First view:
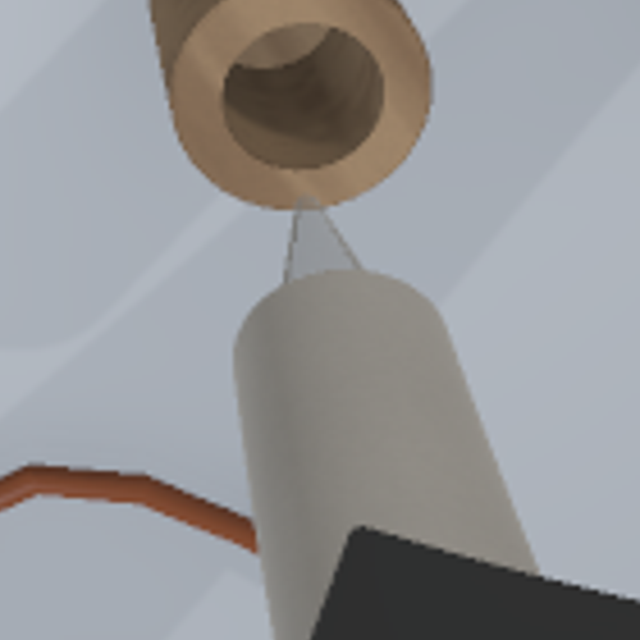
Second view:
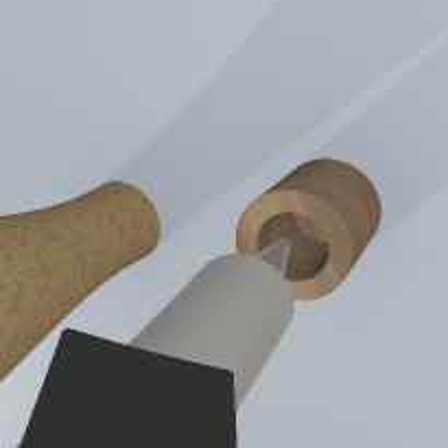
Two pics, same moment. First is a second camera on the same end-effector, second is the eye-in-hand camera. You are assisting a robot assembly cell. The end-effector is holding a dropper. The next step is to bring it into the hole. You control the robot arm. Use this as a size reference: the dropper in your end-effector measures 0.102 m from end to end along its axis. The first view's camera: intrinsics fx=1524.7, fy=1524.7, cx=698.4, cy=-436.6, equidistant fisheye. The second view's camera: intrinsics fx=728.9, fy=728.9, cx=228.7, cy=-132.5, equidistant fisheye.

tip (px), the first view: (307, 205)
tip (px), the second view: (284, 243)
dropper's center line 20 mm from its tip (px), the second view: (252, 287)
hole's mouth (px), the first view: (303, 98)
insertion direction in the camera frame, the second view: [0.41, 0.12, 0.91]
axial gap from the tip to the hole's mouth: 11 mm
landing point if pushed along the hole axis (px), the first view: (286, 149)
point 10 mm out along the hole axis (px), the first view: (324, 146)

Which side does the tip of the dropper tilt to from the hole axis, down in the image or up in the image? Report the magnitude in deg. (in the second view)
1.3 degrees up
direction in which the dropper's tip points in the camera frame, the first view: [-0.33, -0.10, 0.94]
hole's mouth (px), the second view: (292, 247)
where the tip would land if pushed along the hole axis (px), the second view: (302, 225)

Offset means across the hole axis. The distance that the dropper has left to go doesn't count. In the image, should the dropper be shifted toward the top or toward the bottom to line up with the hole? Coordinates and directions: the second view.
Toward the bottom

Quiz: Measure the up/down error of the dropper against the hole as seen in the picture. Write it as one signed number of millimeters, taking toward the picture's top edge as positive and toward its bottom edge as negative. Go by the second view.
+5 mm
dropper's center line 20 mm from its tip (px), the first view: (335, 326)
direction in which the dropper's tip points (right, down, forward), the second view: [0.33, 0.10, 0.94]

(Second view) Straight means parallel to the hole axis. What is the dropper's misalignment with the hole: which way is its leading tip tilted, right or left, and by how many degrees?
Left, 4.6 degrees

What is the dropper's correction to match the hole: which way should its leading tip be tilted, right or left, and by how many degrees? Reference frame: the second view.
Right, 4.6 degrees
